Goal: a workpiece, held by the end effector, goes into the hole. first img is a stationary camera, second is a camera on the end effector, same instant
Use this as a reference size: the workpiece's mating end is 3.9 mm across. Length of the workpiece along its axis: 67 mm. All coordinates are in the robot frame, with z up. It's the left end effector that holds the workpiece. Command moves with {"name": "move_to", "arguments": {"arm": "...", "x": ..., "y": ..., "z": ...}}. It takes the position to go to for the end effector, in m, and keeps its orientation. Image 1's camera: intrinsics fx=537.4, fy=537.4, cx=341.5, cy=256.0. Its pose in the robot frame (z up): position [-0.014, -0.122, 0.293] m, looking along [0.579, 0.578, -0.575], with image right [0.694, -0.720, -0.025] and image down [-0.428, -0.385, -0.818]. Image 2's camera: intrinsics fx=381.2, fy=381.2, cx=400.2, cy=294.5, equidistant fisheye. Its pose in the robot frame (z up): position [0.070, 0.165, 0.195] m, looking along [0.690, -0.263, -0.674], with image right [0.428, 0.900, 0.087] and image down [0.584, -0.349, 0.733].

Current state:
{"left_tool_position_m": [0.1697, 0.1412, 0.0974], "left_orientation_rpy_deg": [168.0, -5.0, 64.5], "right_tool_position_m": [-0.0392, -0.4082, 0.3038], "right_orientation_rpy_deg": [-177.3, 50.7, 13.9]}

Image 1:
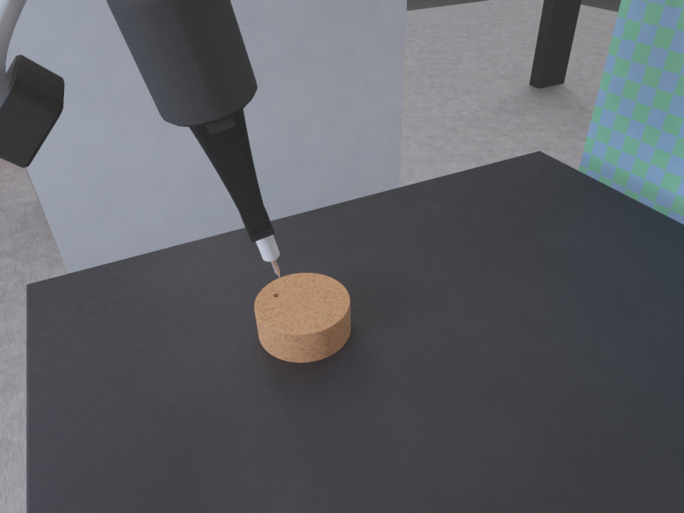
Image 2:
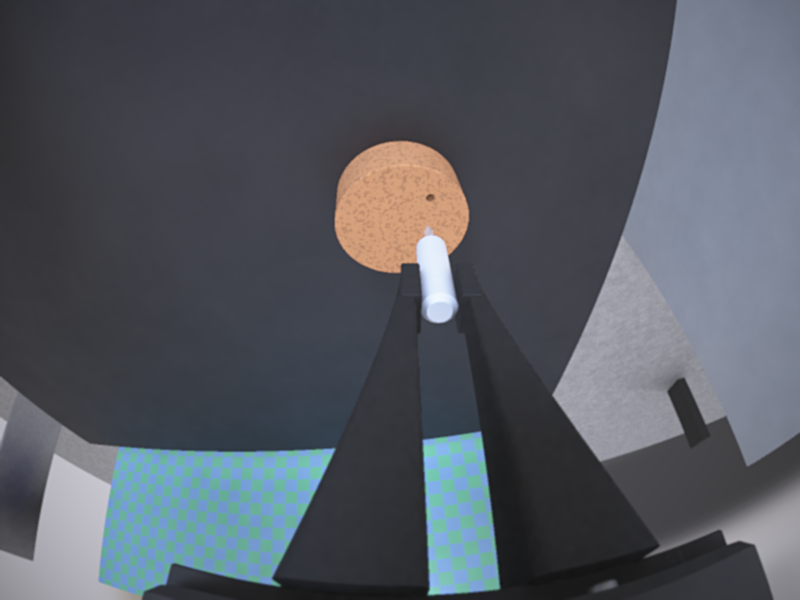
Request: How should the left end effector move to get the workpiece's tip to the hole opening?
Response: {"name": "move_to", "arguments": {"arm": "left", "x": 0.1682, "y": 0.1464, "z": 0.0777}}
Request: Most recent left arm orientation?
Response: [168.0, -5.0, 64.5]
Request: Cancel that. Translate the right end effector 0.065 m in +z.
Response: {"name": "move_to", "arguments": {"arm": "right", "x": -0.0392, "y": -0.4082, "z": 0.3688}}
